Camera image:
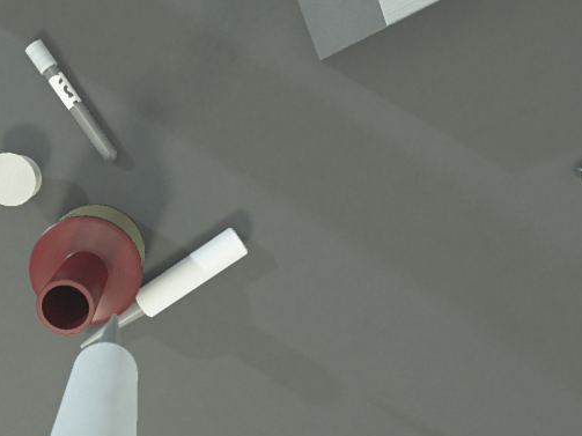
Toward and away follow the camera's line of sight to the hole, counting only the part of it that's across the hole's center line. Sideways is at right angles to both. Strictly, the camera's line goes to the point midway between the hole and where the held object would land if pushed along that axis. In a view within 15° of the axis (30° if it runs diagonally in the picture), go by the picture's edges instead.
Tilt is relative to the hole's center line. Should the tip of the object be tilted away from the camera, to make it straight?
No
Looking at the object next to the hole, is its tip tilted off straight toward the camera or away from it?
Its tip is tilted off away from the camera.
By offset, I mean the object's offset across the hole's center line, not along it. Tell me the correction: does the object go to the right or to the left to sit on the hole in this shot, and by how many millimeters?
To the left, 18 millimeters
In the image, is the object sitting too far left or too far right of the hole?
Right
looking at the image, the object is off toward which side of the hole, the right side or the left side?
the right side
